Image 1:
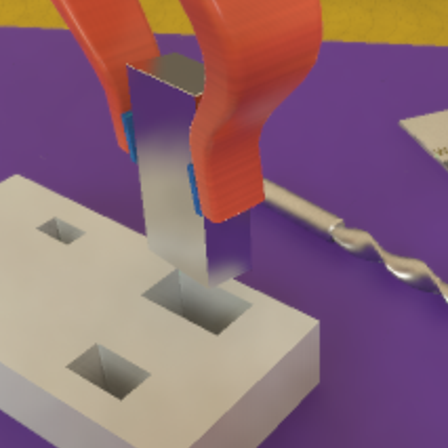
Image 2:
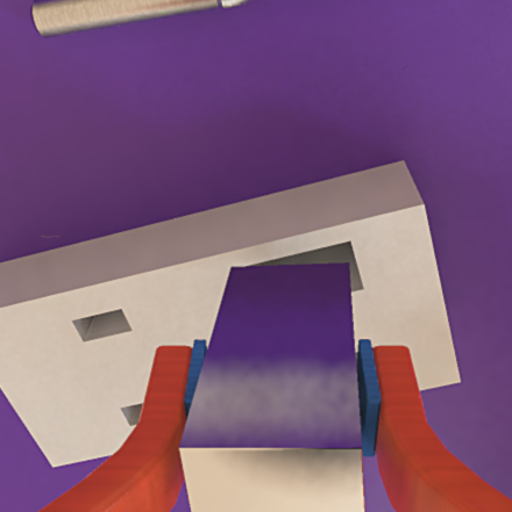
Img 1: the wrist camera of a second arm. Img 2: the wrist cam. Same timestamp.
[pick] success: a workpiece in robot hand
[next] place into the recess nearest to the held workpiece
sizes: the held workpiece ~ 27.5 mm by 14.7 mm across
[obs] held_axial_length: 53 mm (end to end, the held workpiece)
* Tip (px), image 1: (199, 259)
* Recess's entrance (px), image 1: (196, 299)
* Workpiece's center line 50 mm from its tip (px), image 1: (185, 85)
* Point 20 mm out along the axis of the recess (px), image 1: (189, 243)
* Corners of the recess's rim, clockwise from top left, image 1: (140, 295), (178, 267), (253, 304), (217, 335)
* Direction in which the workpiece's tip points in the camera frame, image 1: [-0.04, 0.83, 0.56]
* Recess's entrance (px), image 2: (303, 278)
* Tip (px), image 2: (292, 291)
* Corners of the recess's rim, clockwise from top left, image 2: (241, 267), (350, 240), (364, 289), (258, 313)
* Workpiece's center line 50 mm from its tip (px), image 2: (274, 467)
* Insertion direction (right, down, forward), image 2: [-0.01, -0.43, 0.90]
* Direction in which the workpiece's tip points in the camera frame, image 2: [0.08, -0.36, 0.93]
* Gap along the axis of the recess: 11 mm
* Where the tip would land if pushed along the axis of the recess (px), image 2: (290, 265)
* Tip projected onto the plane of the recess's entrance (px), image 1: (202, 288)
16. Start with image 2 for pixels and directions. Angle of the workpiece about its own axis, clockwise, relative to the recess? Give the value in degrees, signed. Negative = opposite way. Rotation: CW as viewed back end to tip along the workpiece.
11
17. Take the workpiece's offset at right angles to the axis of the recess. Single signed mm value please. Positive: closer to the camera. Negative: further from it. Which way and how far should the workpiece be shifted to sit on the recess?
-4
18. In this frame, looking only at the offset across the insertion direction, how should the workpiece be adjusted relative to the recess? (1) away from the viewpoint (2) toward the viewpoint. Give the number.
1
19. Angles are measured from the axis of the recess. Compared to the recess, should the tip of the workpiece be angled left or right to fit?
Left.
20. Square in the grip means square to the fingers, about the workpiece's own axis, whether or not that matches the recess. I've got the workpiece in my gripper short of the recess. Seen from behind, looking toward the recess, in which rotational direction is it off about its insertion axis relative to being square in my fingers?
Counter-clockwise
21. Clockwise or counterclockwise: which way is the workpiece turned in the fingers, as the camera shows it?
counterclockwise
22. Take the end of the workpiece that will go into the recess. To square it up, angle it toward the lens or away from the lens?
Toward the lens
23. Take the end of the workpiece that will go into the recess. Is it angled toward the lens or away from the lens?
Away from the lens
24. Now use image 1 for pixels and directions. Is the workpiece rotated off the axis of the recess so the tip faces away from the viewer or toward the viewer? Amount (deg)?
Toward, 6°
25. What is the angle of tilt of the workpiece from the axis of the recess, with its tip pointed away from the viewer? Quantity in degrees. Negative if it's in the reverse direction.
-6
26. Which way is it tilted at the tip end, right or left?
left
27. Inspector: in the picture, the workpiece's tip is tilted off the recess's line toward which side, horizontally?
Left
